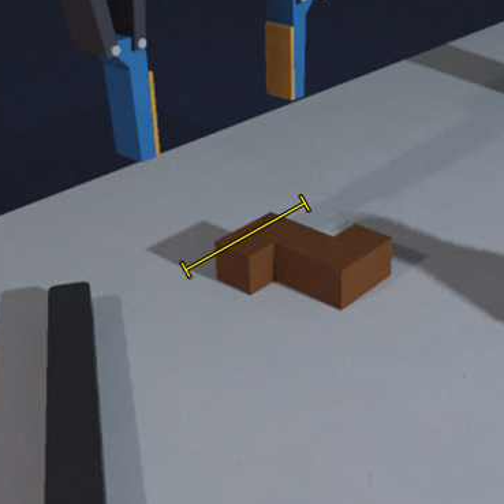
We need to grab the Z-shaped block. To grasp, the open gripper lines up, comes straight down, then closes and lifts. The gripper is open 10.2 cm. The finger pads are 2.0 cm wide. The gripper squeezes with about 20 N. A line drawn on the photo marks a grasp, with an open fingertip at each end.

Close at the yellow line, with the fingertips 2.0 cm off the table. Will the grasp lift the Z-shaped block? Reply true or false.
true
